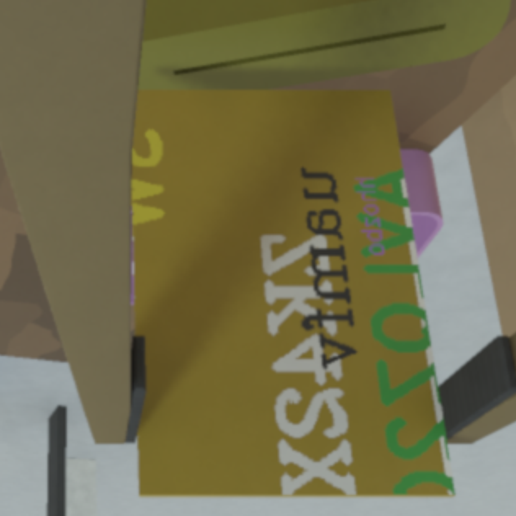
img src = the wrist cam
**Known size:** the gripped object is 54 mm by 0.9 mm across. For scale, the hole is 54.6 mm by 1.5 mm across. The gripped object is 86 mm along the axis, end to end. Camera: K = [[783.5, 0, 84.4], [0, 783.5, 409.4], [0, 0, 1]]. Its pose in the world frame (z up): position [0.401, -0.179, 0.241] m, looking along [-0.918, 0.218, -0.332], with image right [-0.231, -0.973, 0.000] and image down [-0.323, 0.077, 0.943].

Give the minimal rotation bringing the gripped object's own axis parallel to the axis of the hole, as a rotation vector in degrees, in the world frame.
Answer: [0, 0, 0]
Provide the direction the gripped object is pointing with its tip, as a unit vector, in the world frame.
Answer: [0.00, 0.00, -1.00]
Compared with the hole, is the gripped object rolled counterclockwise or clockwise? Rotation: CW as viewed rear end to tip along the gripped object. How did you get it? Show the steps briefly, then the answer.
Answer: Across its tip, its midline runs from (136, 90) to (382, 90)
Matched to the hole, that would run from (137, 110) to (389, 69)
So it's rolled about 13° clockwise
Final answer: clockwise
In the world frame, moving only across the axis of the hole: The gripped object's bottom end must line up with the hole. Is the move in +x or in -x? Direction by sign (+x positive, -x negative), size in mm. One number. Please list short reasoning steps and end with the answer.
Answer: Move right ≈ 9.8 mm, along [0.07, -1.00, 0.00]
Move away from the camera ≈ 0.9 mm, along [-1.00, -0.07, 0.00]
x: 9.8 × 0.07 + 0.9 × -1.0 = -0.2 mm
Final answer: -0.2
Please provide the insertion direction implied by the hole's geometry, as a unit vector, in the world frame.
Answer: [0.00, 0.00, -1.00]
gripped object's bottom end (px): (259, 90)
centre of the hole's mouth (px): (304, 50)
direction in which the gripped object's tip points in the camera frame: [0.00, -0.94, 0.33]
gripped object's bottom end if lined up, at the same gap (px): (308, 83)
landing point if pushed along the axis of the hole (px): (256, 58)
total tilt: 0 deg
